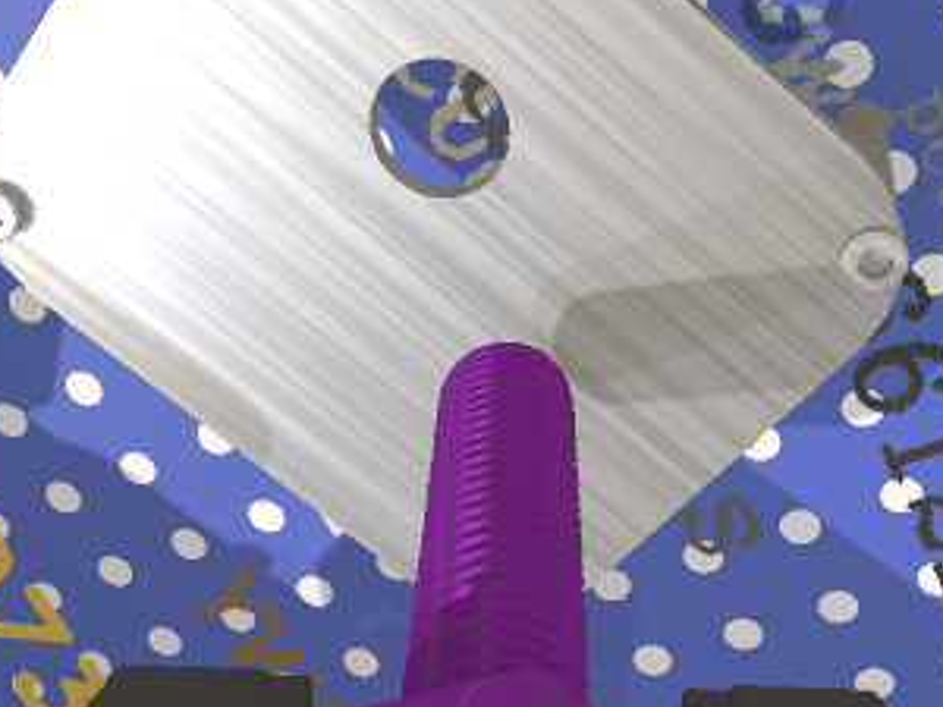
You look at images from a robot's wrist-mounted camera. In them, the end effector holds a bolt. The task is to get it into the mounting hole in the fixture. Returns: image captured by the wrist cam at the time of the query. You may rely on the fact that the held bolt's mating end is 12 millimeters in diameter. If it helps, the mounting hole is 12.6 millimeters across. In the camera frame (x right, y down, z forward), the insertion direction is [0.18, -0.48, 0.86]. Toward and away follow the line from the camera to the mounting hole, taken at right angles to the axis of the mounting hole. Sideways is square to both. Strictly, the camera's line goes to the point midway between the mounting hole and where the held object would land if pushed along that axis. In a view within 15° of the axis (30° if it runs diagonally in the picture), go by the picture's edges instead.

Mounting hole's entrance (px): (439, 129)
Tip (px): (506, 400)
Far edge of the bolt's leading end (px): (479, 452)
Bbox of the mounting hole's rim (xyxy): [368, 58, 510, 197]
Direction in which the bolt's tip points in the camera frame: [0.02, -0.45, 0.89]
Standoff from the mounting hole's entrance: 9 mm
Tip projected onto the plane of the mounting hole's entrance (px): (522, 357)
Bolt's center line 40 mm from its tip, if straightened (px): (396, 693)
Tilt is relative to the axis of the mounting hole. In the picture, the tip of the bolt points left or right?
left
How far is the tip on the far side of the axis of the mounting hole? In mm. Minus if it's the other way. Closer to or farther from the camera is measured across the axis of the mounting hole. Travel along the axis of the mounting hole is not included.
+16
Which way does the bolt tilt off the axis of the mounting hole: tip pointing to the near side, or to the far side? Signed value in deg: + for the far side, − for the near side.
+6
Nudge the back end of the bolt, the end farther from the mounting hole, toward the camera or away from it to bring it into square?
Away from it
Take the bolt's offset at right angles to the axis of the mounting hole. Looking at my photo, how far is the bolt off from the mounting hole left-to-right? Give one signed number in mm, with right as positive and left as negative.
+16 mm
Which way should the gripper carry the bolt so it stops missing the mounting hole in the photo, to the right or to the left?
It should carry it to the left.
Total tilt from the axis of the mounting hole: 10 degrees
